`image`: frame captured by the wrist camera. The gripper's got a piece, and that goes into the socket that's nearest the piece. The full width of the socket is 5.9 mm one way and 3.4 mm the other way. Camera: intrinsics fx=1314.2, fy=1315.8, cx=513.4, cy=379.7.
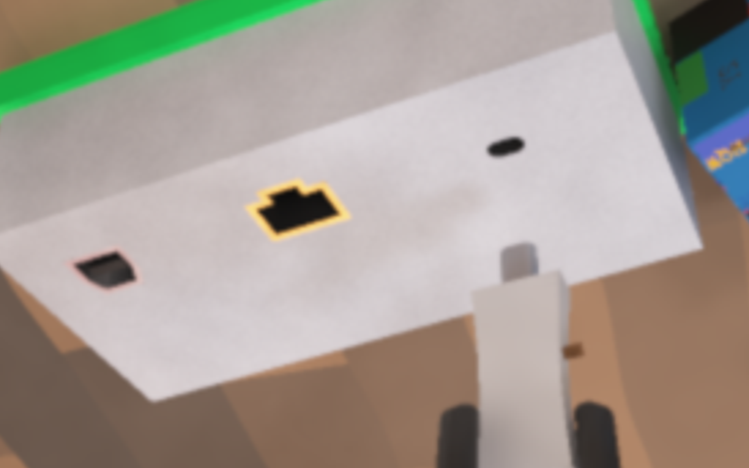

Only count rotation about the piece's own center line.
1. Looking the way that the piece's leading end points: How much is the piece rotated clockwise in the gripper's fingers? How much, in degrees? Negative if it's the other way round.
-18

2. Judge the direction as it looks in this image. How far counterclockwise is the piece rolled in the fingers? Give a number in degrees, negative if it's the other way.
+18

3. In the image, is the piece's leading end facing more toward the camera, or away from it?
away
